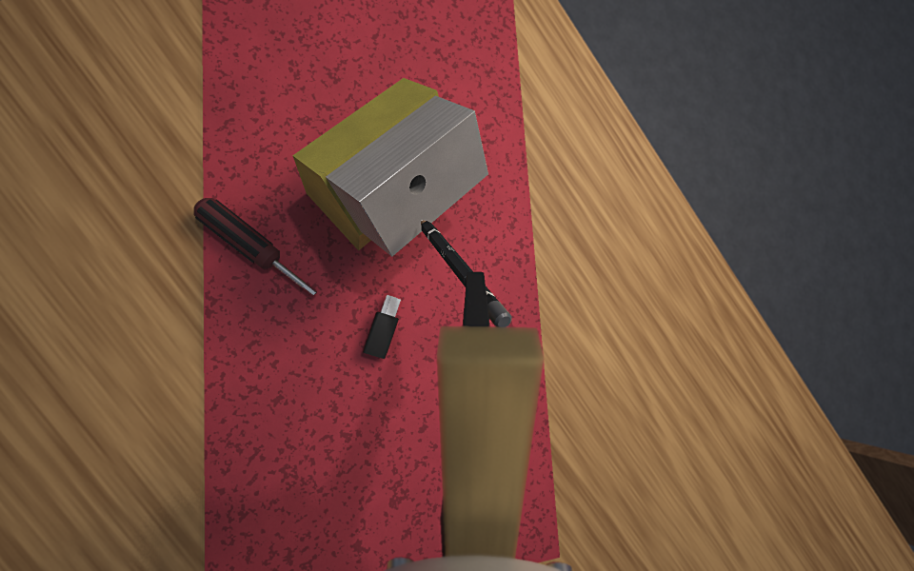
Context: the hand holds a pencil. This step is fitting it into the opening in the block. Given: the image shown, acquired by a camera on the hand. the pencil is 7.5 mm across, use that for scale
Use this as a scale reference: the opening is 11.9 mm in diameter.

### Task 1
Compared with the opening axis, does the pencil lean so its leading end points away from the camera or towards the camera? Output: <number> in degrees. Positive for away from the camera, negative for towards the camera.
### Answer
22
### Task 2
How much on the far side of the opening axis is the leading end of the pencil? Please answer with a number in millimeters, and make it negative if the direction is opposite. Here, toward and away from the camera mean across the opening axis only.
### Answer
12
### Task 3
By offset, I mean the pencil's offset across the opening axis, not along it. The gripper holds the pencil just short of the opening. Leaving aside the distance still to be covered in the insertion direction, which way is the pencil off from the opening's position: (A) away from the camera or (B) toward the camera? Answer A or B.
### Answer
A
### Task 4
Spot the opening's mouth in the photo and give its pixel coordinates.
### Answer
[417, 185]
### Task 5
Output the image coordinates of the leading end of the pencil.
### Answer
[421, 220]
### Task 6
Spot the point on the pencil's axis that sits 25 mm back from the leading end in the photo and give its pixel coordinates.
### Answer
[434, 236]
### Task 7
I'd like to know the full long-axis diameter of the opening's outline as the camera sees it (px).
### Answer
21
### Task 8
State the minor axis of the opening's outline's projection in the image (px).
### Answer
15
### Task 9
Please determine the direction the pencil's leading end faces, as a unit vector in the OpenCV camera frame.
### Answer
[-0.37, -0.48, 0.80]
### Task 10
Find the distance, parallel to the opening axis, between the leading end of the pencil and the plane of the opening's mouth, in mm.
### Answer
6 mm
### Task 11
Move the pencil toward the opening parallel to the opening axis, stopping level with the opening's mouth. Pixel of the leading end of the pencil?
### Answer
[415, 216]
